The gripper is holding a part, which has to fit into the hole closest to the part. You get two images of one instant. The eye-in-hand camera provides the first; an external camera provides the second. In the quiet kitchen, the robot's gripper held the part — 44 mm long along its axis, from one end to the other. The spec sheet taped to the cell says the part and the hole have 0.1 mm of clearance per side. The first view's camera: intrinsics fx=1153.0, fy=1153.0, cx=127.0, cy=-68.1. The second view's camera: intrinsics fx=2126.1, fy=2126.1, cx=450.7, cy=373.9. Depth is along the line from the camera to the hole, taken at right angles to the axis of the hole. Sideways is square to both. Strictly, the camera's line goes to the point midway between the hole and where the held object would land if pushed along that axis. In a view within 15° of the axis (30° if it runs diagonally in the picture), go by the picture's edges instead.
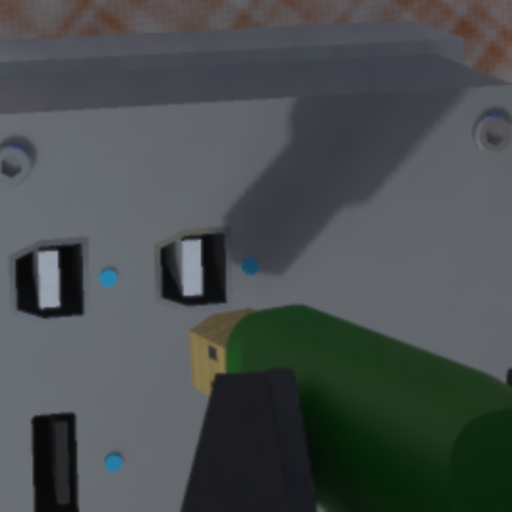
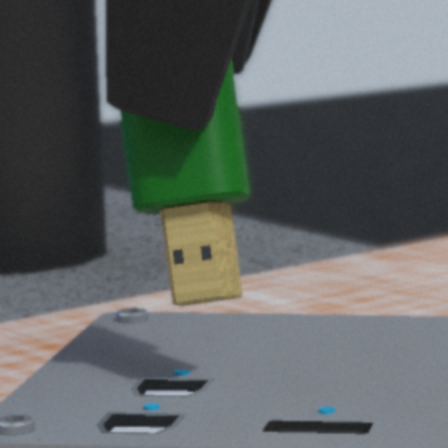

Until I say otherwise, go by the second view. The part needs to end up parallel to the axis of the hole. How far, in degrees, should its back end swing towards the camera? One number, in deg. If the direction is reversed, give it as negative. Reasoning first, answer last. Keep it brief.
If it were straight, the part would be seen about 77° from end-on
It's seen about 93° from end-on
Its back end leans 93 - 77 = 16° away from the camera, so its leading end points towards the camera
=> 16
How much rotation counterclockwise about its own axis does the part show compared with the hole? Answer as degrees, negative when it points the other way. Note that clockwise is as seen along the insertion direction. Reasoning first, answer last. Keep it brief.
Across its leading end, its midline runs from (174, 305) to (236, 297)
Matched to the hole, that would run from (174, 305) to (236, 297)
So it's rolled about 0°
=> 0
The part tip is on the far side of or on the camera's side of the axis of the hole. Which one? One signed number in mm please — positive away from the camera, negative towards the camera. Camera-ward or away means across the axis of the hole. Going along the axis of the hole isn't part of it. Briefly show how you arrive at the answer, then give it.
The second view: leading end at (205, 301), hole at (170, 387)
The first view: leading end at (220, 351), hole at (193, 270)
Let g be the gap along the axis, d the offset away from the second view's camera, and s the offset to the right in the second view
s ≈ 4.8 mm
In the second view it looks 10.5 mm out along the axis: 0.97 g + 0.26 d = 10.5
In the first view it looks -1.9 mm across the axis (right is positive): 0.96 d - 0.27 s = -1.9
Solving: g = 11.0 mm, d = -0.6 mm
=> -0.6
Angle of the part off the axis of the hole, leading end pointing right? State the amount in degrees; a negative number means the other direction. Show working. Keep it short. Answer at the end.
Leading end at (205, 301)
20 mm back along its center line: (183, 141)
If it were straight, that would be at (199, 141)
The difference has a component of 15.1 px left
At about 8.19 px/mm, that's 15.1 / 8.19 = 1.8 mm
Its back end leans asin(1.8 / 20) = 5° that way, so its leading end points right
=> 5
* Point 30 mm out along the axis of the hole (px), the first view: (264, 388)
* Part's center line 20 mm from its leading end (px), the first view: (322, 404)
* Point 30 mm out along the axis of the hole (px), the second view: (159, 149)
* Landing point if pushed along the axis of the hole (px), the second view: (208, 387)
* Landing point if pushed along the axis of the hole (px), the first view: (198, 311)
